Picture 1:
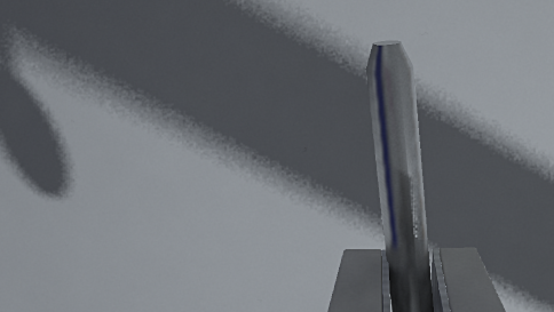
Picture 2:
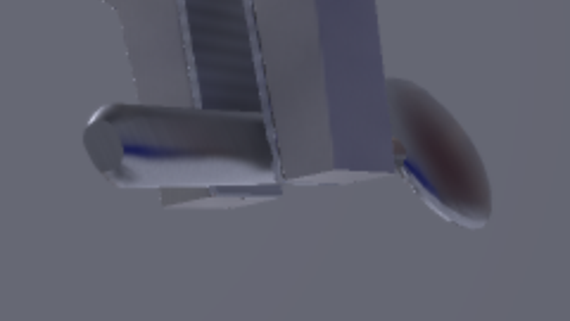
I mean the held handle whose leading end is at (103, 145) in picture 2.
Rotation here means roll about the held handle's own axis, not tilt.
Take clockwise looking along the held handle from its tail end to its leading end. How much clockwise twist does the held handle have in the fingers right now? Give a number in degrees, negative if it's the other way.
17
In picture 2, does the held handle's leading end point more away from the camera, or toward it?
toward
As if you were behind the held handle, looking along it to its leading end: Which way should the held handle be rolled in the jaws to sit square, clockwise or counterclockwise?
counterclockwise
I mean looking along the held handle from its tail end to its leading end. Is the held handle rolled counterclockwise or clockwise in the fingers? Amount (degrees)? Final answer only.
17° clockwise
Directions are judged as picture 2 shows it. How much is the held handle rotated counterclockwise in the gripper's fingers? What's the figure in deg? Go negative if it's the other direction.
17
